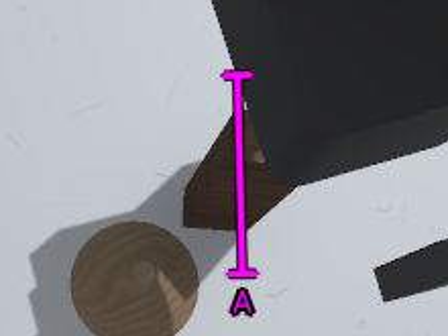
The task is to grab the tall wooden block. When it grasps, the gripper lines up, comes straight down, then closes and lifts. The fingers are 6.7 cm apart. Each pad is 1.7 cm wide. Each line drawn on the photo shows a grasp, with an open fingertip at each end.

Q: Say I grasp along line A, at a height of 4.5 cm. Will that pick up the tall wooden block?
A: Yes.
